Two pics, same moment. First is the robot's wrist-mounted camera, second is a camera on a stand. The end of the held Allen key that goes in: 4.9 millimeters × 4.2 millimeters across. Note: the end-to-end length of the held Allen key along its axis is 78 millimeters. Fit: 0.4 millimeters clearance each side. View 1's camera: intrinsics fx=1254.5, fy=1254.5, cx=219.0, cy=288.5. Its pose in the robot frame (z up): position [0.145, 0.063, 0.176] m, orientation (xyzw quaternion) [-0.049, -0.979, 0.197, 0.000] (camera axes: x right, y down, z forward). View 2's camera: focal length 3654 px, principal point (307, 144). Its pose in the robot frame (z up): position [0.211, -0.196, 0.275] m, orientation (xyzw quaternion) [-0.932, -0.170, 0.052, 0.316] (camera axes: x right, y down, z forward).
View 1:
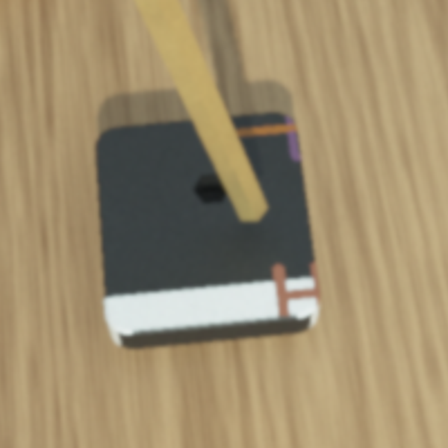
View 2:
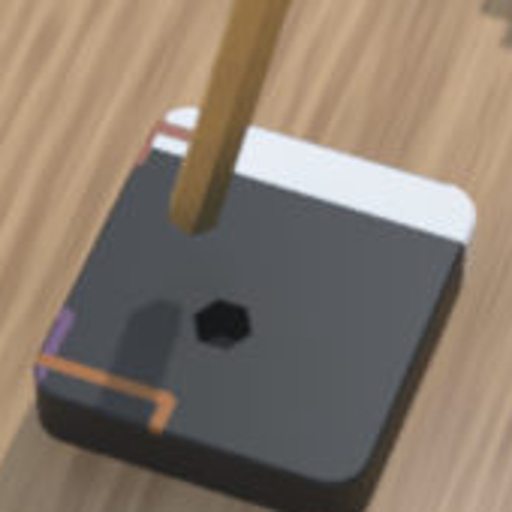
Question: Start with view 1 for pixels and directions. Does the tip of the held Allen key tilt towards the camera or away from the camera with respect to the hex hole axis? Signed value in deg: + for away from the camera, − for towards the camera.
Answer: 1
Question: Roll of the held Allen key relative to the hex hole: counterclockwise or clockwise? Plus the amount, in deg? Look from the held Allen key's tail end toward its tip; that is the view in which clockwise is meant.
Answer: Clockwise, 13 degrees
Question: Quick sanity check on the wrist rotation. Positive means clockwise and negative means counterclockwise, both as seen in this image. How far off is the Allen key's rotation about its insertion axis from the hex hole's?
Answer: 13°
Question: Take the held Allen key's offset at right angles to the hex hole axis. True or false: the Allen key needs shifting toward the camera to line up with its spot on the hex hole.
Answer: False
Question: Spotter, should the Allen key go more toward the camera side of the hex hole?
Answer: No
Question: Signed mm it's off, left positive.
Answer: -5.9 mm
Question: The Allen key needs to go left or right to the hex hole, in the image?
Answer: Left
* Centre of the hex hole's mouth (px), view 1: (211, 188)
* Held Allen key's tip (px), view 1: (251, 208)
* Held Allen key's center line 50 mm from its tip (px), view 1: (163, 16)
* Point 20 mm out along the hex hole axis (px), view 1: (207, 121)
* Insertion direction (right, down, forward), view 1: [0.02, 0.39, 0.92]
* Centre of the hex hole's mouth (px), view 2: (222, 324)
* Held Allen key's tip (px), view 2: (192, 215)
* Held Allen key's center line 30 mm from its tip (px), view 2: (254, 25)
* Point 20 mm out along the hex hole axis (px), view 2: (220, 190)
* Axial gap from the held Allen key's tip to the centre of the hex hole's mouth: 5.4 mm
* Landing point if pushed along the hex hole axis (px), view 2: (193, 250)
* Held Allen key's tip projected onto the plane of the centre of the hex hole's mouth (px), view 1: (251, 224)
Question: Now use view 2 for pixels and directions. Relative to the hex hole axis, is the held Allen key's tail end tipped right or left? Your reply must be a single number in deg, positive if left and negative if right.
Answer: -10
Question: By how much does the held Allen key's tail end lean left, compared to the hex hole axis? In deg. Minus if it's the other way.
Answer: -10
